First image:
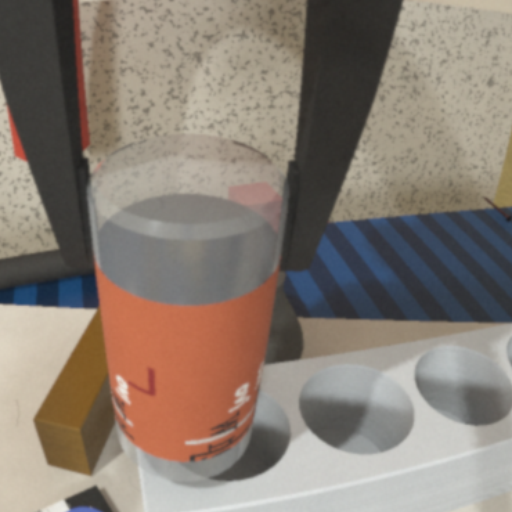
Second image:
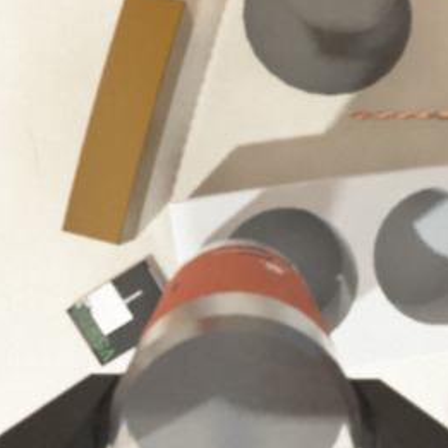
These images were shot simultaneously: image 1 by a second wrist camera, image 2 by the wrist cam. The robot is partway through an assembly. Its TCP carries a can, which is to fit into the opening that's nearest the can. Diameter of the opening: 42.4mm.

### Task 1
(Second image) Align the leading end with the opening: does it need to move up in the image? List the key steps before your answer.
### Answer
Leading end at [237, 310], opening at [287, 279]
Gap along the axis ≈ 10.8 mm
Pushed straight in, it lands at [238, 304]
Its miss has a component of 25.3 px down in the image
Scale that way ≈ 3.34 px/mm
Offset = 25.3 / 3.34 = 7.6 mm
Answer: yes

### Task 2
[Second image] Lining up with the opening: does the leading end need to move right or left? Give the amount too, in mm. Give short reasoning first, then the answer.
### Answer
Leading end at [237, 310], opening at [287, 279]
Gap along the axis ≈ 10.8 mm
Pushed straight in, it lands at [238, 304]
Its miss has a component of 49.0 px left
Scale that way ≈ 3.39 px/mm
Offset = 49.0 / 3.39 = 14.5 mm
Answer: right, 14.5 mm

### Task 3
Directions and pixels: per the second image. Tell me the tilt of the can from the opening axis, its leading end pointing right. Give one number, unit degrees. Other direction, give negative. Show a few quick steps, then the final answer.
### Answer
Leading end at [237, 310]
50 mm back along its center line: [236, 367]
If it were straight, that would be at [230, 351]
The difference has a component of 5.4 px right
At about 4.77 px/mm, that's 5.4 / 4.77 = 1.1 mm
Its rear end leans asin(1.1 / 50) = 1° that way, so its leading end points left
Answer: -1

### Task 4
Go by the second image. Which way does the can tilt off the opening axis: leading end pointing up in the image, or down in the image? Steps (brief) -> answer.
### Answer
Leading end at [237, 310]
50 mm back along its center line: [236, 367]
If it were straight, that would be at [230, 351]
The difference has a component of 16.4 px down in the image
At about 4.62 px/mm, that's 16.4 / 4.62 = 3.5 mm
Its rear end leans asin(3.5 / 50) = 4° that way, so its leading end points up in the image
Answer: up
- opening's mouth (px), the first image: [227, 428]
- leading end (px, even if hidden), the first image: [184, 426]
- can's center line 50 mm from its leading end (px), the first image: [186, 308]
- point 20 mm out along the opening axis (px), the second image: [290, 288]
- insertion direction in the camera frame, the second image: [-0.01, -0.17, 0.99]
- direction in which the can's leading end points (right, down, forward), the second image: [-0.04, -0.24, 0.97]
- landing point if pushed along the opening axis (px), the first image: [184, 447]
